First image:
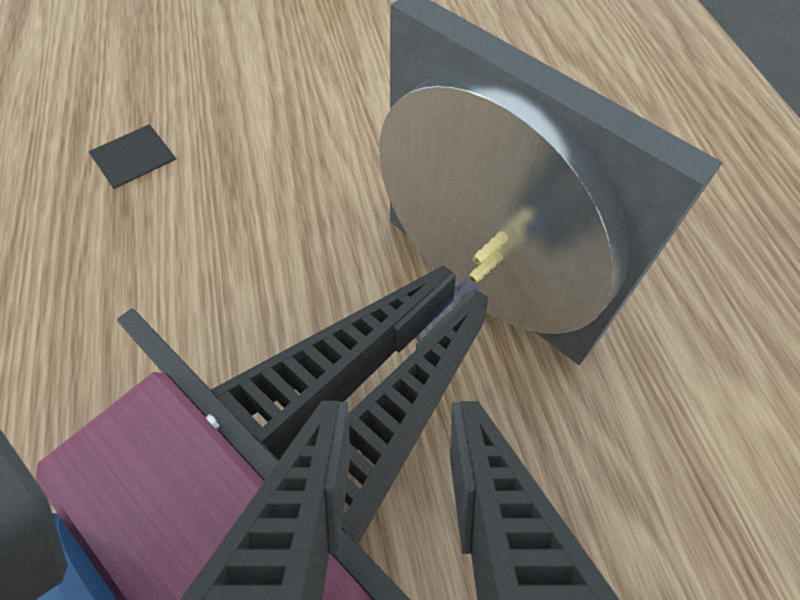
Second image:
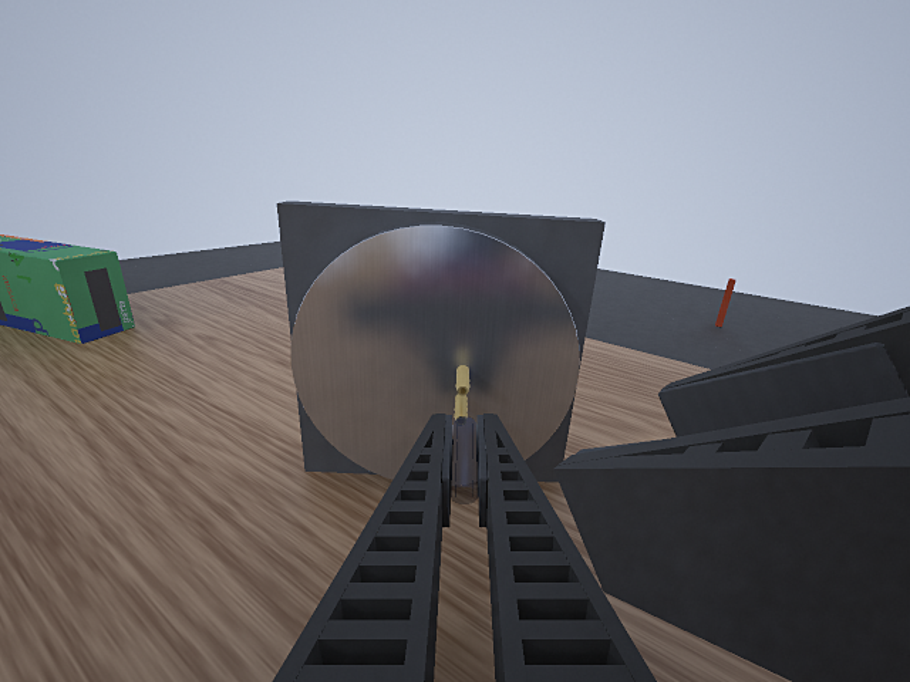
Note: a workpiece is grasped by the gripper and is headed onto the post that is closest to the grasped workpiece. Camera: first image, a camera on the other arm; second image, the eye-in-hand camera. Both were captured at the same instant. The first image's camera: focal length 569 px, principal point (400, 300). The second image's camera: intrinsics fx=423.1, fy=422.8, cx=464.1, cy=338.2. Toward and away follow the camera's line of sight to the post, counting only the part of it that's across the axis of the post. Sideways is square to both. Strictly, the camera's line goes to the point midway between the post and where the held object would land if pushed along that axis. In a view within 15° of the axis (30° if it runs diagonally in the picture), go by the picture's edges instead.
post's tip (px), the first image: (472, 279)
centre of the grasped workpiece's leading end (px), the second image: (465, 424)
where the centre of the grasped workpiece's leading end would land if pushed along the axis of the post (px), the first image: (475, 282)
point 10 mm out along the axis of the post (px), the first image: (452, 298)
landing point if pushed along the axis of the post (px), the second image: (465, 421)
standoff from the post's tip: 1.6 mm
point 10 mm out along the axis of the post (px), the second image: (460, 440)

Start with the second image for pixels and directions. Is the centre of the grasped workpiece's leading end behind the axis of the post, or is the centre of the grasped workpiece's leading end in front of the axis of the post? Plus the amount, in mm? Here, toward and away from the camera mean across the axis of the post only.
behind, 0.2 mm
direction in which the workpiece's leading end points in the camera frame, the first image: [0.68, -0.71, 0.21]
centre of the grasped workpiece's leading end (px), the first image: (472, 285)
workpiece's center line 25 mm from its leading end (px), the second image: (464, 495)

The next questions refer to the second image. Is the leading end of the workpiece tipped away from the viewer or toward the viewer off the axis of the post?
toward

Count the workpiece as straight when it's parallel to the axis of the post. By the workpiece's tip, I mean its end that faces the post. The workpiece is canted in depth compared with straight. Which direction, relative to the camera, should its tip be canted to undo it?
Away from the camera
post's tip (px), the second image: (460, 421)
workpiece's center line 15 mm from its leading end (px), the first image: (441, 317)
